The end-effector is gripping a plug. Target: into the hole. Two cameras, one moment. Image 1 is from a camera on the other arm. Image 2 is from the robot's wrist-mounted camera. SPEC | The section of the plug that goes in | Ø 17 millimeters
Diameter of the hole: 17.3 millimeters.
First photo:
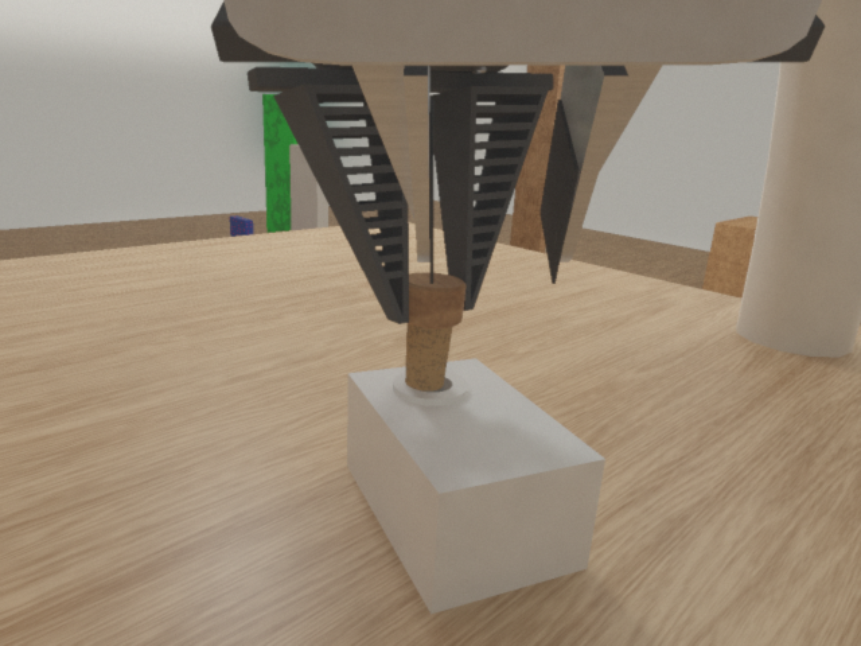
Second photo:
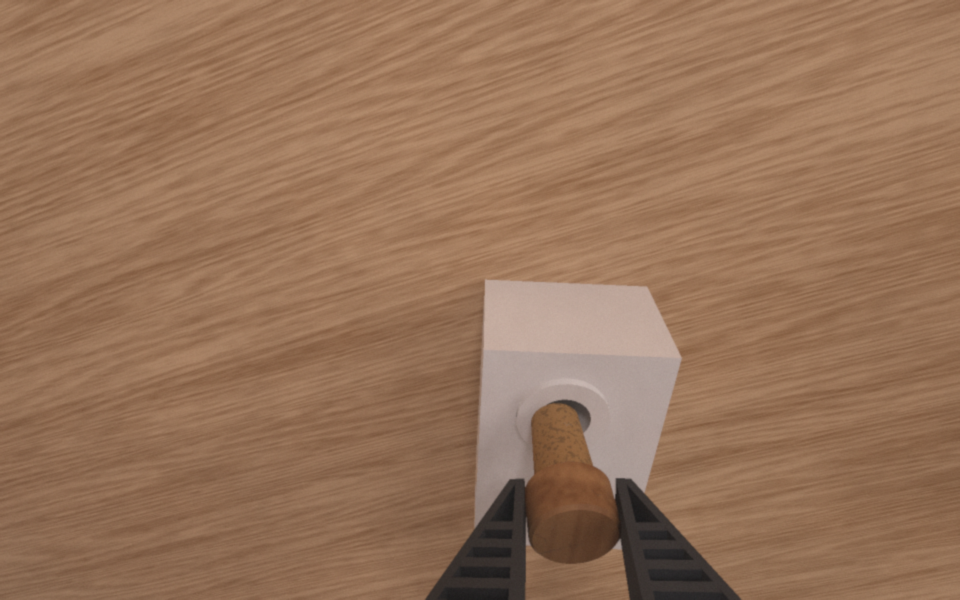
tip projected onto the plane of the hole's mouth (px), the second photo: (554, 420)
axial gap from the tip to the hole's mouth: 0.4 mm

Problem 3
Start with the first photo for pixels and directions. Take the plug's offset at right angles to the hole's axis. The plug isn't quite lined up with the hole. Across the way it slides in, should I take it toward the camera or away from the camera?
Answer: away

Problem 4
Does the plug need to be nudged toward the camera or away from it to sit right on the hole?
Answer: Away from it
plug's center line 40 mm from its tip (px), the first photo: (433, 283)
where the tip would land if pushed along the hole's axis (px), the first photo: (424, 383)
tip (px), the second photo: (554, 421)
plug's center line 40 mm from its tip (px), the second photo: (574, 533)

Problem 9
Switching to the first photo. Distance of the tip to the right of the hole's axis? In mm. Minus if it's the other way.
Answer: -2.5

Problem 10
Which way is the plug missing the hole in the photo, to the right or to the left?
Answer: It's missing it to the left.
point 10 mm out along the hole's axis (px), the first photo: (432, 359)
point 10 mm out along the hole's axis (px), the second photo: (566, 443)
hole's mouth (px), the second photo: (563, 420)

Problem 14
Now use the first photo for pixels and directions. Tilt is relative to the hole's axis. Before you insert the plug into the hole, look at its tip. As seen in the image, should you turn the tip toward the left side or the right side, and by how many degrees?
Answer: The right side, 2.1 degrees
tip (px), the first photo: (424, 382)
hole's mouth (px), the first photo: (430, 383)

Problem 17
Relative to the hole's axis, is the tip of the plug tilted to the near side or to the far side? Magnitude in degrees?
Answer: far side, 0.1 deg
